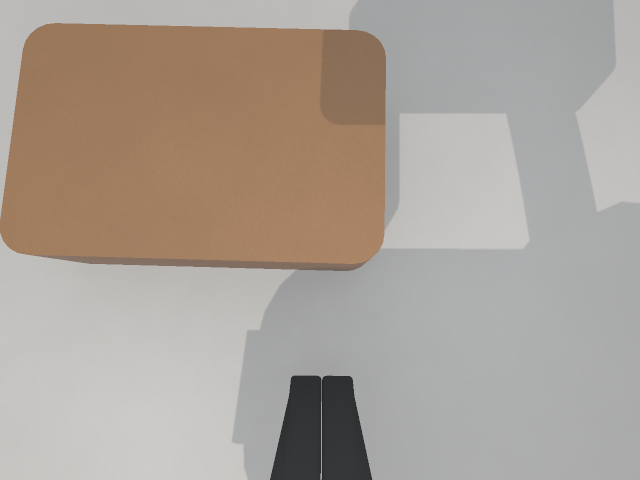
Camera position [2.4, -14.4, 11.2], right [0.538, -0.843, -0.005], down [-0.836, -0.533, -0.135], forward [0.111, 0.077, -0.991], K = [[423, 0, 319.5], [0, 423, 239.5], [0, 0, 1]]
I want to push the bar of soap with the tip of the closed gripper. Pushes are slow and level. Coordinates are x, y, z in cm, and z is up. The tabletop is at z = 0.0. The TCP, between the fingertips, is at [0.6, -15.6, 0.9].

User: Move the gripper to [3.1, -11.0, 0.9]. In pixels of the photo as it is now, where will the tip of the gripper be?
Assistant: [220, 202]

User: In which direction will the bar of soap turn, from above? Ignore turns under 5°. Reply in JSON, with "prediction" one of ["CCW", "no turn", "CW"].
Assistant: {"prediction": "no turn"}
